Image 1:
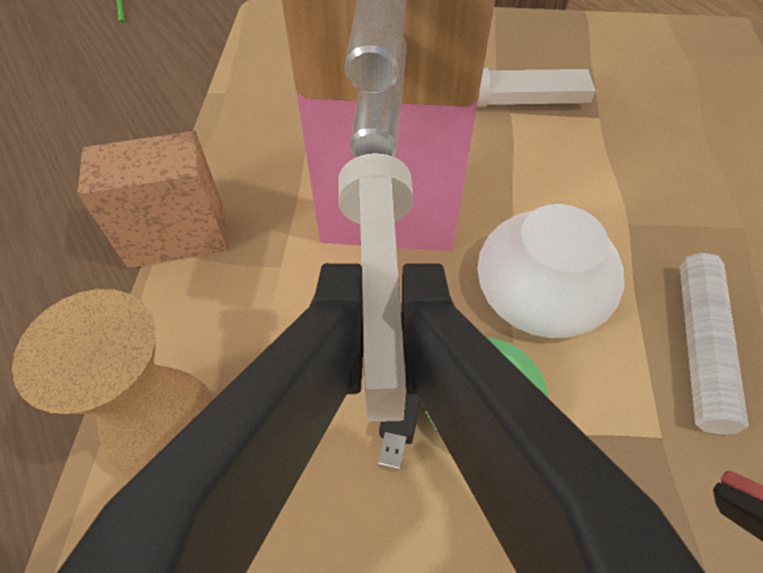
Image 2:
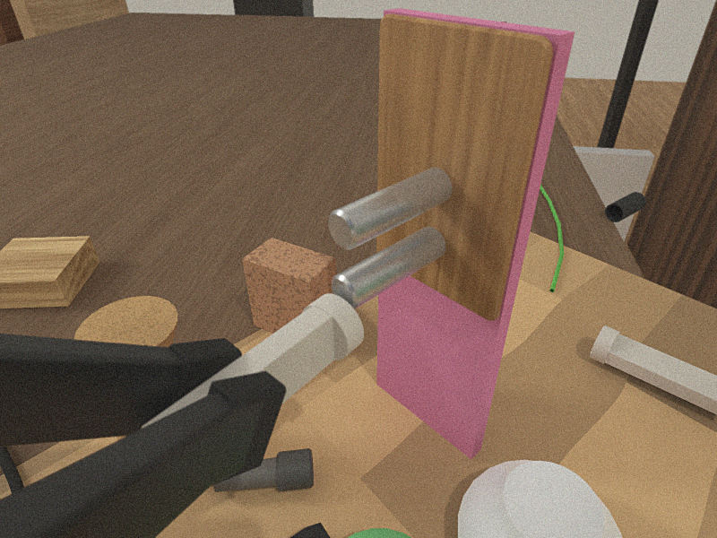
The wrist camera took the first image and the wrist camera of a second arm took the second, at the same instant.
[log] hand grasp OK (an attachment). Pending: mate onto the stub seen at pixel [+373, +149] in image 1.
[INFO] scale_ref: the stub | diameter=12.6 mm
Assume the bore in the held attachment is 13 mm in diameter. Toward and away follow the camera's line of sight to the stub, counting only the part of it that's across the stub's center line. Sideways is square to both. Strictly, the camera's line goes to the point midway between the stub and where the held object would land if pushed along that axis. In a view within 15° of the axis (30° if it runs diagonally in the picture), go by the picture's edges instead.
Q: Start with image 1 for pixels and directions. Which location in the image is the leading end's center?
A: (374, 180)
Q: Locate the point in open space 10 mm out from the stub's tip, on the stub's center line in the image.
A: (369, 176)
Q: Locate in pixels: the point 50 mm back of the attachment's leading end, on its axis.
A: (382, 338)
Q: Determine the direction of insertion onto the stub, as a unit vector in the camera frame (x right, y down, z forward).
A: [0.08, -0.84, 0.54]
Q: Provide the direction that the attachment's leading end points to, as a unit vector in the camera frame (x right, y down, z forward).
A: [-0.04, -0.84, 0.55]
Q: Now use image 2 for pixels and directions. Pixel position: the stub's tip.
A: (342, 293)
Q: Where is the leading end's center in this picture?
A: (340, 320)
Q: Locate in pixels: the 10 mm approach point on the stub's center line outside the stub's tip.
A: (318, 307)
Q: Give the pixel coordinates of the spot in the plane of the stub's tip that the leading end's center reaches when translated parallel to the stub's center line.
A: (343, 318)
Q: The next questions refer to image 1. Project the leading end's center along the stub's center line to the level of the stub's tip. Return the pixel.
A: (375, 176)
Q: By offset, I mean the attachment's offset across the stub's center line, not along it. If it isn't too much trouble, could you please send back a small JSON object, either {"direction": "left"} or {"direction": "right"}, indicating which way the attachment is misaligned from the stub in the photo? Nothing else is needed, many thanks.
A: {"direction": "right"}
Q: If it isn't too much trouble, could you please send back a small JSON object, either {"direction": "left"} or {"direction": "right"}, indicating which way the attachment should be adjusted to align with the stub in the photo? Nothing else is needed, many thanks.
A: {"direction": "left"}
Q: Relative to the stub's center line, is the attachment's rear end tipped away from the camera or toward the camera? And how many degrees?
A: Toward, 1°
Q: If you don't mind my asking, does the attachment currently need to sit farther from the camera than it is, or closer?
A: closer
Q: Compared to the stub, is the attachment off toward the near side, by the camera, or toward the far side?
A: Toward the far side, 10 mm.
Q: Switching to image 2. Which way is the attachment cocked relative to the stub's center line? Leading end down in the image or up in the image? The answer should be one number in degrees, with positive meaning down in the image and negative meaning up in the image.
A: -5
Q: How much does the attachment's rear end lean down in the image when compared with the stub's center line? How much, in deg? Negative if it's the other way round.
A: 5
